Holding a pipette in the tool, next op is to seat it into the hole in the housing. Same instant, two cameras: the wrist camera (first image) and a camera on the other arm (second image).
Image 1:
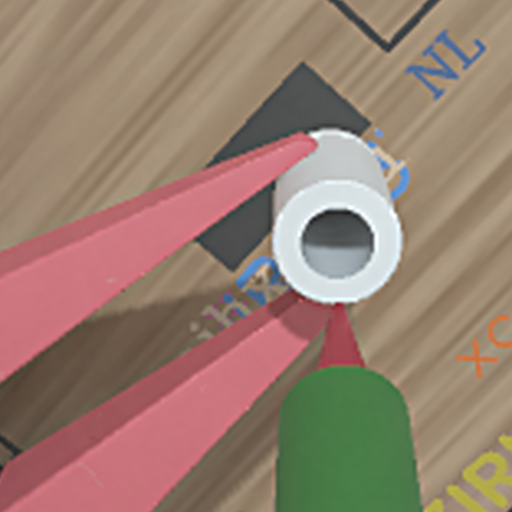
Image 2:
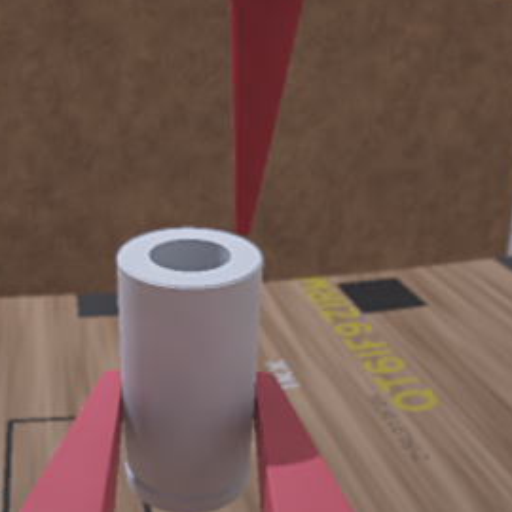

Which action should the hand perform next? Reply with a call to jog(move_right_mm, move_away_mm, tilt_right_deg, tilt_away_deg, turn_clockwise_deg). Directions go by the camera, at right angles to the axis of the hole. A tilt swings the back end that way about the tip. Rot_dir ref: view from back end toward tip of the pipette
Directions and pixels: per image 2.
jog(-7.6, 5.3, -4, 4, 0)

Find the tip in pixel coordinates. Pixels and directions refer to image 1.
[338, 307]

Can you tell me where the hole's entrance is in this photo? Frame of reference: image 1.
[337, 243]

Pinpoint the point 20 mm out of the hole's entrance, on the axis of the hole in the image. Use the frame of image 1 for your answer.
[342, 280]

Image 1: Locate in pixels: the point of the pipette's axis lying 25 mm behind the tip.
[341, 376]

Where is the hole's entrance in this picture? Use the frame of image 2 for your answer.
[190, 254]

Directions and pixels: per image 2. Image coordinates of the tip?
[242, 231]

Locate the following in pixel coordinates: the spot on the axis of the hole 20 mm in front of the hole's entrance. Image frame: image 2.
[191, 126]

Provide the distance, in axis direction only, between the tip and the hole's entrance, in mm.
6.1

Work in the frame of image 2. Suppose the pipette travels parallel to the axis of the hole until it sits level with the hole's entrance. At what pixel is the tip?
[241, 270]

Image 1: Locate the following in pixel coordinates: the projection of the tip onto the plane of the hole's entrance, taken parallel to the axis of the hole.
[336, 295]

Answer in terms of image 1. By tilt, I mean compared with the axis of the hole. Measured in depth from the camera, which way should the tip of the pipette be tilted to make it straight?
Away from the camera
